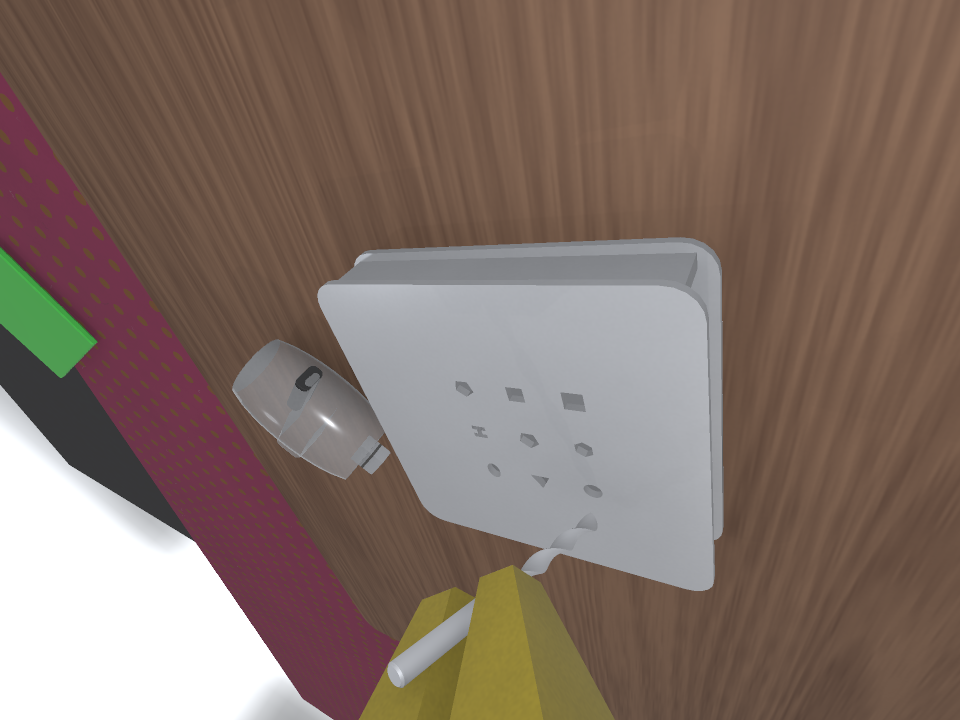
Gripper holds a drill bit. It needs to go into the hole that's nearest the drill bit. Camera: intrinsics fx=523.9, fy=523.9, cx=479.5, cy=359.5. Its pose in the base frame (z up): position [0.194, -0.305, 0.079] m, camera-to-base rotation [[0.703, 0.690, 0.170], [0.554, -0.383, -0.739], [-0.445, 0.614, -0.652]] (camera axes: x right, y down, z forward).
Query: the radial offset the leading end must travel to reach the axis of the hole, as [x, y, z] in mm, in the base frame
[-3.4, 0.8, 0.0]
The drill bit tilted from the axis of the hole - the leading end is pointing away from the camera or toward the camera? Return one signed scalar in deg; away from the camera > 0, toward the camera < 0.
21
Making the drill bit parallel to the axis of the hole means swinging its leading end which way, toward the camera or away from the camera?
Toward
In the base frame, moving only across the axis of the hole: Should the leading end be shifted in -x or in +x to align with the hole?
-x
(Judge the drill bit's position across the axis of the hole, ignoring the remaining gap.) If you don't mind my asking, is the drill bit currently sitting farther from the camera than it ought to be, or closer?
farther
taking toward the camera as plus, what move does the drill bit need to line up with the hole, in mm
+2.6 mm
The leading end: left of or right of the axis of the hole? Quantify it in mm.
2.3 mm right
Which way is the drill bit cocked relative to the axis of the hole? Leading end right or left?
Right
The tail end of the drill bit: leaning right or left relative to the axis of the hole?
Left
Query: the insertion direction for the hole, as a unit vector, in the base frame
[0.00, 0.00, -1.00]
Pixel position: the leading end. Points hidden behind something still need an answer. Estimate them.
[593, 520]
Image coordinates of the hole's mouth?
[593, 491]
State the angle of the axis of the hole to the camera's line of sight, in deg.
56
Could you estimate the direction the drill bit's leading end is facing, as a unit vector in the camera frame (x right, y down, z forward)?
[0.67, -0.18, 0.72]
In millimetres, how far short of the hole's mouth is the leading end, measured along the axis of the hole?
5.2 mm
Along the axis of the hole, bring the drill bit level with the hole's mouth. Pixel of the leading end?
[600, 501]
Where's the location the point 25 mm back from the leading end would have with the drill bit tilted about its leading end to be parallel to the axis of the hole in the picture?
[552, 629]
